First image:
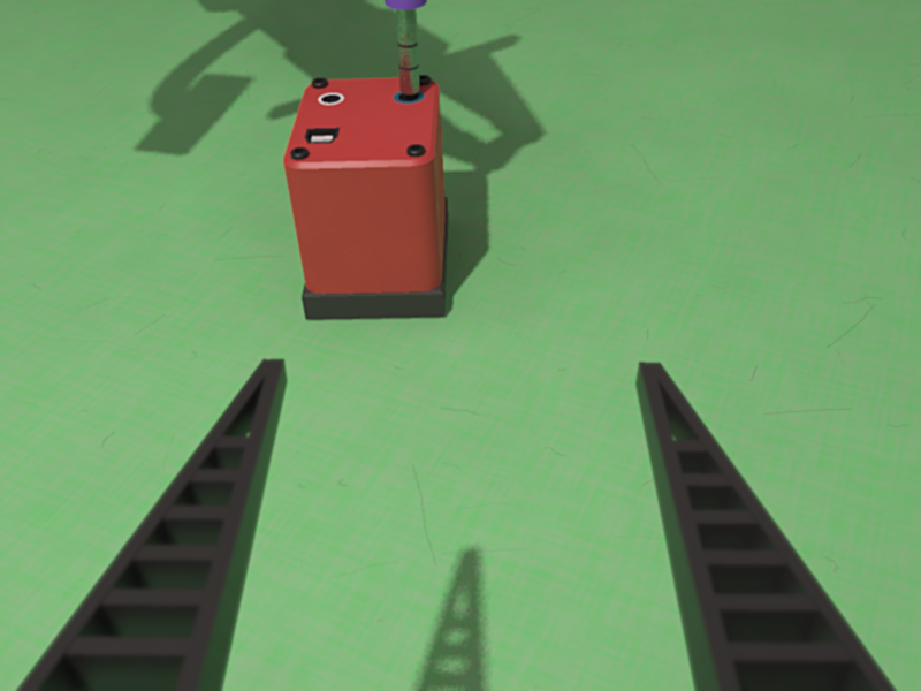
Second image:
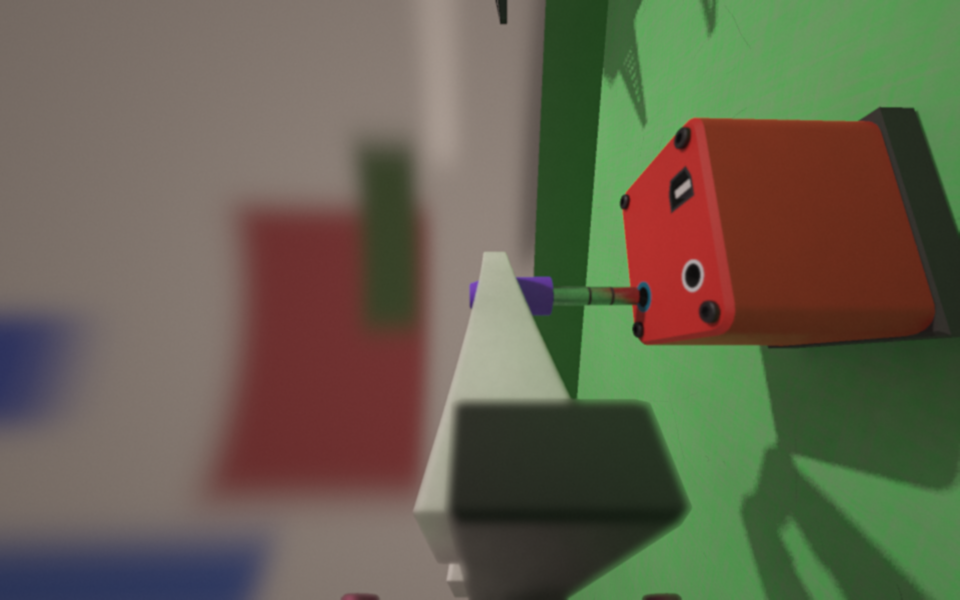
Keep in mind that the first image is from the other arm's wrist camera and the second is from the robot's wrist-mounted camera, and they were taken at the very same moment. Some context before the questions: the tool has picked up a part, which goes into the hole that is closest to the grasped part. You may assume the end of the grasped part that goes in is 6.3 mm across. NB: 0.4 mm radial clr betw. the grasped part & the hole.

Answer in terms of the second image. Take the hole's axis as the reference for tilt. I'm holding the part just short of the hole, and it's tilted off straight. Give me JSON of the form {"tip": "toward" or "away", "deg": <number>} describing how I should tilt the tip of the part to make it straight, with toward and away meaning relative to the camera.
{"tip": "away", "deg": 2}
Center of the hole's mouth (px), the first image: x=408, y=96
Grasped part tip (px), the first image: x=409, y=92
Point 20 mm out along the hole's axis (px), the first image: x=404, y=38
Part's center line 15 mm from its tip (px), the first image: x=407, y=48
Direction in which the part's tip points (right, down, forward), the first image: [0.01, 0.76, 0.65]
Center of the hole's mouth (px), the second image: x=643, y=297
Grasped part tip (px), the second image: x=637, y=296
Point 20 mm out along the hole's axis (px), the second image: x=584, y=296
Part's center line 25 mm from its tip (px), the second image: x=563, y=296
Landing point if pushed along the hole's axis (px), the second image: x=642, y=296
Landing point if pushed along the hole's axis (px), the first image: x=410, y=97
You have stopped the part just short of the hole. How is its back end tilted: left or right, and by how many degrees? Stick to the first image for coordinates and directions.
Right, 2°
